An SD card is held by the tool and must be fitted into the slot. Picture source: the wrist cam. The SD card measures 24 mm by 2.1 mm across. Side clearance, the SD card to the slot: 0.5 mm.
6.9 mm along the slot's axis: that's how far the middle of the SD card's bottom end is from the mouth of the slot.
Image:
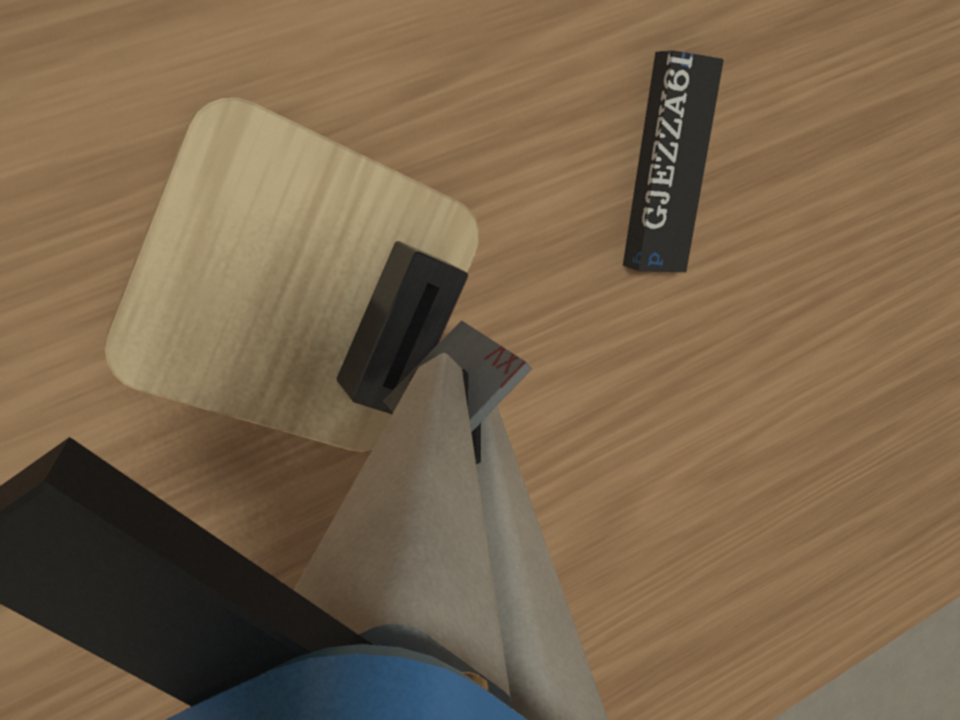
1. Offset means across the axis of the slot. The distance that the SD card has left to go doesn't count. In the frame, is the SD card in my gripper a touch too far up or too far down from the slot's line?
down
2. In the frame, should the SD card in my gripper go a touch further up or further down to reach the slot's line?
up
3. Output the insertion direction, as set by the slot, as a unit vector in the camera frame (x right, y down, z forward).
[-0.40, -0.30, 0.87]
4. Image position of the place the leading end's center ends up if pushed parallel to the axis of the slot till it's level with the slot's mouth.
(414, 353)
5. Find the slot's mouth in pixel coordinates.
(410, 337)
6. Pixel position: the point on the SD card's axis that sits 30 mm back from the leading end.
(479, 409)
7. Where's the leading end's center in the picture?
(425, 363)
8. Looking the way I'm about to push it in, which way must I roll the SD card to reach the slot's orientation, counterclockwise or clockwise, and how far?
Counterclockwise, 23°.
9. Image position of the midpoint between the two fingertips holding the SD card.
(458, 384)
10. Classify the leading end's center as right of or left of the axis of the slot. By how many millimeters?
right, 0.8 mm
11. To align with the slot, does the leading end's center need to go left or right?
left
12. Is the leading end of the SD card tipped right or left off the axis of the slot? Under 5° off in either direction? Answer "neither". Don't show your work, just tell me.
neither
